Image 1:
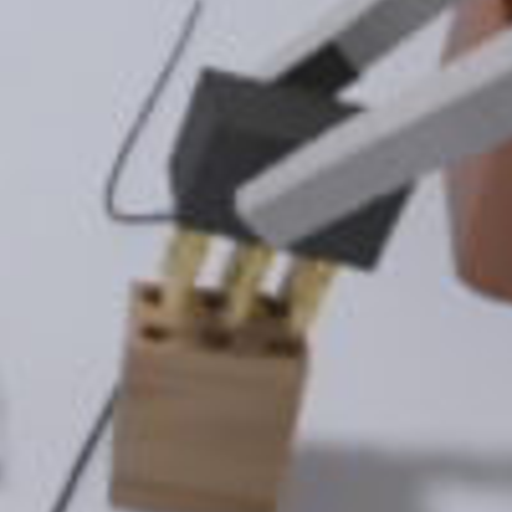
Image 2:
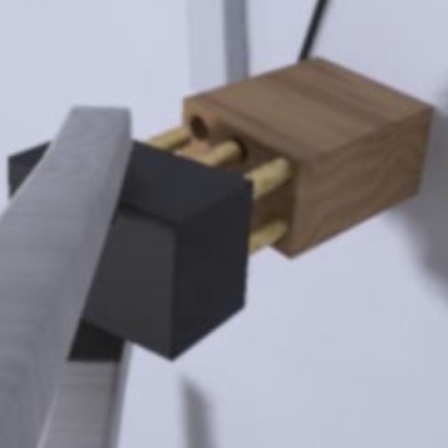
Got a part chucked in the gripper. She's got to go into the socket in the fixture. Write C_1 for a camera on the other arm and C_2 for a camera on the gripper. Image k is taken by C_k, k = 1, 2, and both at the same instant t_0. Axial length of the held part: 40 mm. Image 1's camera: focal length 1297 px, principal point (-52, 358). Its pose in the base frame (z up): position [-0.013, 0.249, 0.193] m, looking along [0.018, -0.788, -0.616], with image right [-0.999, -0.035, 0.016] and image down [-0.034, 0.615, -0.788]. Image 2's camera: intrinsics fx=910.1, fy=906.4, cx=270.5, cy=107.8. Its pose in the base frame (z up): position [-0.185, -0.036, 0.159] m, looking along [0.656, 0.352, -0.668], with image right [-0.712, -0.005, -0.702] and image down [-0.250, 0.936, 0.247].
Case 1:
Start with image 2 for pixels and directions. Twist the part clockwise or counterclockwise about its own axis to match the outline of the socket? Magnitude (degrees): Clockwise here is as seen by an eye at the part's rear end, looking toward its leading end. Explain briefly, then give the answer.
Across its leading end, its midline runs from (227, 213) to (231, 144)
Matched to the socket, that would run from (225, 213) to (233, 145)
So it's rolled about 4° counterclockwise
Answer: 4° clockwise
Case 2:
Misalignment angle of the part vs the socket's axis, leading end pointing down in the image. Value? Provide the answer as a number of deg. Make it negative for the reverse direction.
-4
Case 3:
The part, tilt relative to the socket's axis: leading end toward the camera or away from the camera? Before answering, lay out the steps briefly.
If it were straight, the part would be seen about 52° from end-on
It's seen about 41° from end-on
Its rear end leans 52 - 41 = 11° toward the camera, so its leading end points away from the camera
Answer: Away
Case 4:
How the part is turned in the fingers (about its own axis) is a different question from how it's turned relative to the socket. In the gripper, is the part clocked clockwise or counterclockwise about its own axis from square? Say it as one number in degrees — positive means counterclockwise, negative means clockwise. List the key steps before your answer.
Across its leading end, its midline runs from (227, 213) to (231, 144)
Square in the fingers, that would run from (225, 213) to (232, 145)
So it's rolled about 2° counterclockwise
Answer: 2
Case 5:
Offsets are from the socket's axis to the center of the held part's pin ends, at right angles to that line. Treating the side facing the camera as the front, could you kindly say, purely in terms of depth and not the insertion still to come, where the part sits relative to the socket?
In front of it
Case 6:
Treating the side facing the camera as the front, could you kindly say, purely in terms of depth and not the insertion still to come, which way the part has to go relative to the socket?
Toward the back
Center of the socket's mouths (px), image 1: (217, 319)
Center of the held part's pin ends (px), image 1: (230, 302)
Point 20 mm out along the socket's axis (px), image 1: (233, 232)
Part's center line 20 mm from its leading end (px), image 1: (266, 214)
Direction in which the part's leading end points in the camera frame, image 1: [-0.22, 0.79, 0.57]
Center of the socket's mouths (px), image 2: (233, 177)
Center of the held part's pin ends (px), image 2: (229, 179)
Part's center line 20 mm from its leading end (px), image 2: (165, 214)
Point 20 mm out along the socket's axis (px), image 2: (156, 208)
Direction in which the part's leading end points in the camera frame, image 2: [0.55, -0.25, 0.80]
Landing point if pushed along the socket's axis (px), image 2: (240, 174)
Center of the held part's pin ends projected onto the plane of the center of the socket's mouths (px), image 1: (227, 315)
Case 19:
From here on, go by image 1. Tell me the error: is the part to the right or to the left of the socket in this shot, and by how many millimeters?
To the right, 1.8 millimeters
